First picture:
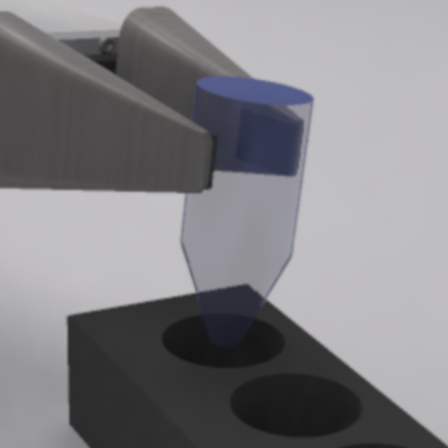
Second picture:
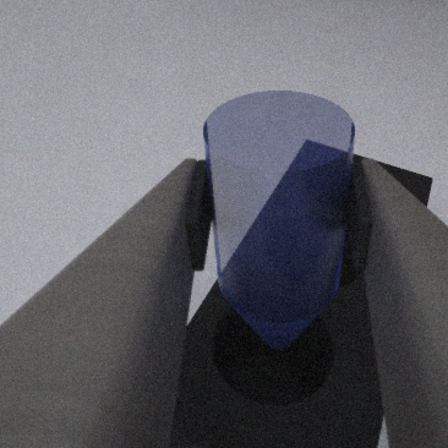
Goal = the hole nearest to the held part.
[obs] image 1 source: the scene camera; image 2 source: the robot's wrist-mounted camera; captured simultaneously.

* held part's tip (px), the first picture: (225, 341)
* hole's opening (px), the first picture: (223, 339)
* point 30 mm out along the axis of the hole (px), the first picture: (227, 229)
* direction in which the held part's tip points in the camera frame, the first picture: [-0.16, 0.92, 0.37]
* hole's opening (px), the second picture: (273, 344)
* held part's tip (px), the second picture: (279, 337)
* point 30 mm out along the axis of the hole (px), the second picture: (288, 263)
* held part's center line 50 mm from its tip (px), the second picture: (279, 184)
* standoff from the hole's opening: 0.6 mm
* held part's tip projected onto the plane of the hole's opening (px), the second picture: (278, 339)
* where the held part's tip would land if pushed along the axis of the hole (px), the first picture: (225, 343)
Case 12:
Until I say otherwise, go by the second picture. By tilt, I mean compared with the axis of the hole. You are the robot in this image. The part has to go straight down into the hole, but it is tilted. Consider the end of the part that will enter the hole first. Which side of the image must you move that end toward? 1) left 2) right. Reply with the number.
1
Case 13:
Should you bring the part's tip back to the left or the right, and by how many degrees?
The left, 6.8°
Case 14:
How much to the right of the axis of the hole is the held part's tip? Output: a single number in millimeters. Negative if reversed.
+1.1
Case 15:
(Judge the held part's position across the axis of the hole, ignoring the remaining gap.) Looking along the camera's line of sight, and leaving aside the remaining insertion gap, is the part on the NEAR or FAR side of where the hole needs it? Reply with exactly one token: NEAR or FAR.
FAR
